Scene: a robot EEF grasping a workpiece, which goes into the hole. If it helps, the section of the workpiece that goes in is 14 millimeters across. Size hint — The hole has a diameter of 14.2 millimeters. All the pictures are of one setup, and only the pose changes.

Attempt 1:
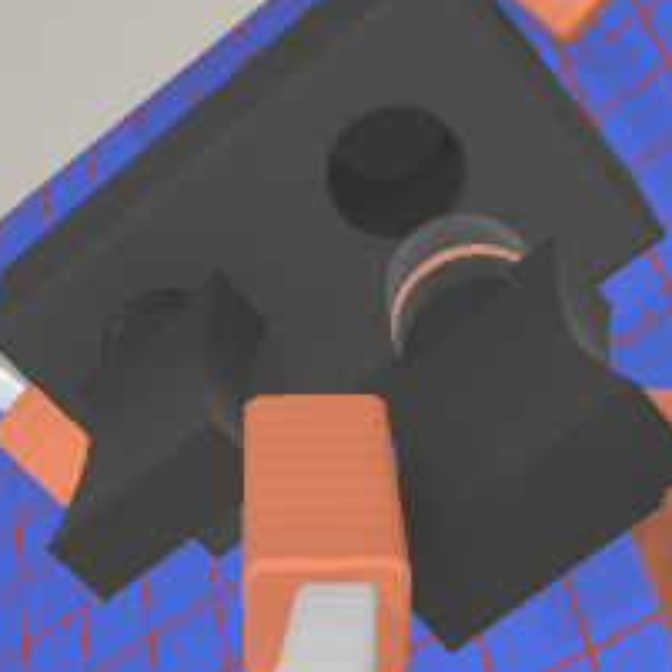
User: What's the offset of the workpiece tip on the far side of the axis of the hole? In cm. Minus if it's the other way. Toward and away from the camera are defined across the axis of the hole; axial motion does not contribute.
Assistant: +0.4

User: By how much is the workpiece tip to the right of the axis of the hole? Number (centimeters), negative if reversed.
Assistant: +0.4
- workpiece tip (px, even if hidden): x=459, y=281
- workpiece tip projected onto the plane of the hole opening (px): x=437, y=201

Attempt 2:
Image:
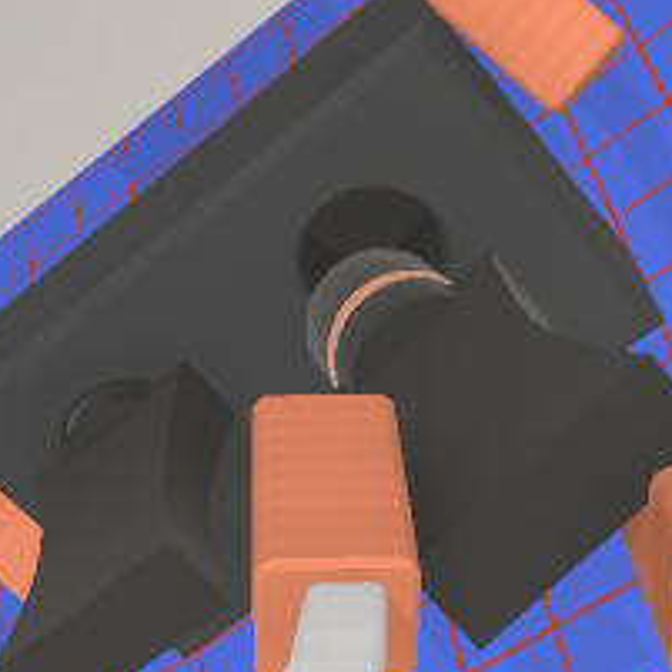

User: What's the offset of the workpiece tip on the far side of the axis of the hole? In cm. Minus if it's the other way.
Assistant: +0.3

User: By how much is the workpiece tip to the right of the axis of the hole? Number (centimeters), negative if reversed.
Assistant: -0.1

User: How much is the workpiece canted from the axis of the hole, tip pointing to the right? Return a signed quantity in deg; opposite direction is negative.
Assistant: -12
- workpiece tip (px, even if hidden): x=374, y=317
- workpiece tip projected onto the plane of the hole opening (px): x=370, y=293

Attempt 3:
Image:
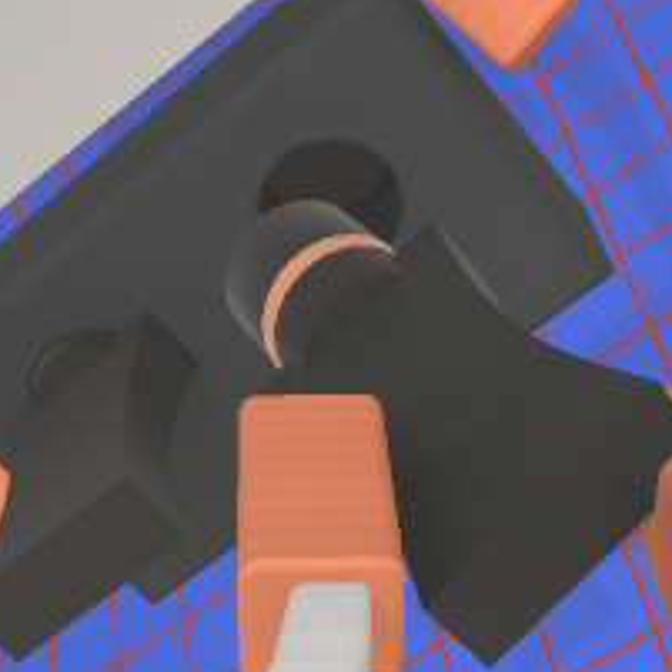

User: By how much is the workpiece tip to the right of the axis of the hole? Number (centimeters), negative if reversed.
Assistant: -0.4

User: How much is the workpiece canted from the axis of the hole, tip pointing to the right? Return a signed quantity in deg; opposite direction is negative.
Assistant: -20
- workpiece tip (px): x=291, y=267
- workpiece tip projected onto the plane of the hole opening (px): x=288, y=213

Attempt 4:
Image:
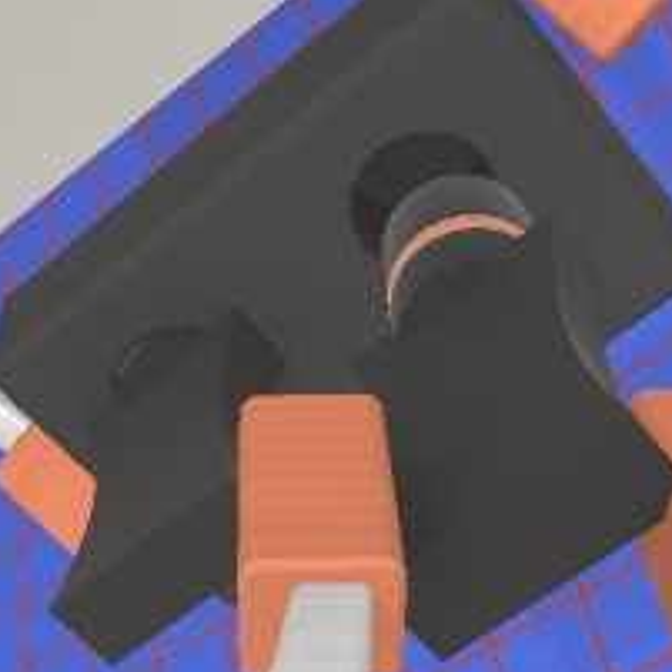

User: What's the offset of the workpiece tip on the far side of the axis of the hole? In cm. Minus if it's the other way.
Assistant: +0.1

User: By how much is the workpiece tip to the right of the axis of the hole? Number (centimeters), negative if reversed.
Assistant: +0.2

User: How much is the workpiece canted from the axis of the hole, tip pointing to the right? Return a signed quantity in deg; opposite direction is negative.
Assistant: 0
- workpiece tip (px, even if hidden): x=456, y=239
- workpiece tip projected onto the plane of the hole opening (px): x=447, y=206

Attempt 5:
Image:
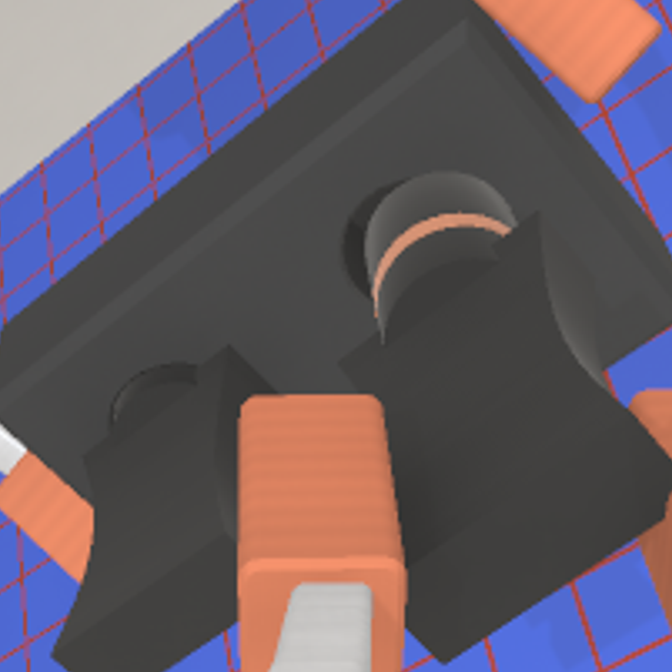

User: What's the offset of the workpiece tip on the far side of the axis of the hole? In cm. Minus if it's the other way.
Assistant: -0.5

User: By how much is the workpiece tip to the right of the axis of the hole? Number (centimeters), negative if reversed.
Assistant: +0.2

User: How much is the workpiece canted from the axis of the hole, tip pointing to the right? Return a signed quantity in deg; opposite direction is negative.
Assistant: -2
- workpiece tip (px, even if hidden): x=438, y=236
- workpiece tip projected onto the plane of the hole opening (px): x=429, y=198

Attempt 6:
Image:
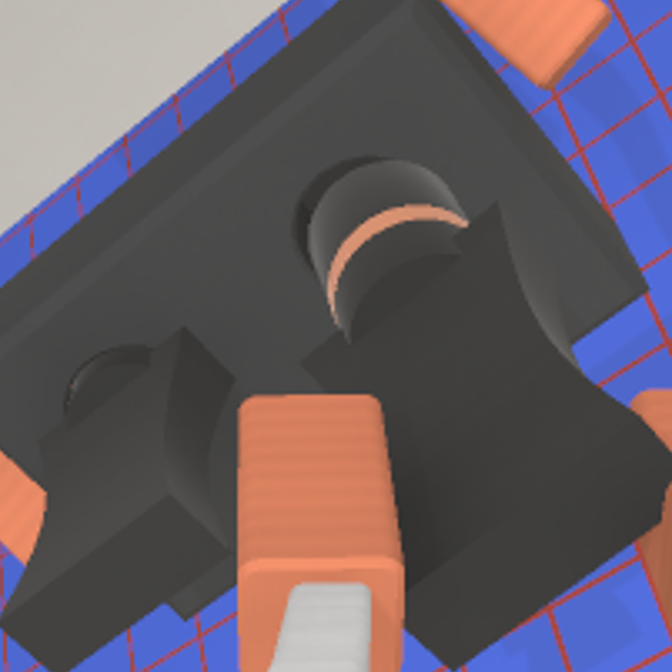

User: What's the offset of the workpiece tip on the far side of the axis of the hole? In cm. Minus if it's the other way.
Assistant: -0.5

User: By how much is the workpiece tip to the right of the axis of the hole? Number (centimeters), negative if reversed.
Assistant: +0.1

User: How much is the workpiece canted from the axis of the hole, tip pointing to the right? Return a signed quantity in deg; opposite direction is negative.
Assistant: -8
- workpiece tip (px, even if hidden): x=380, y=224
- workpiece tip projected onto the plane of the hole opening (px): x=372, y=181
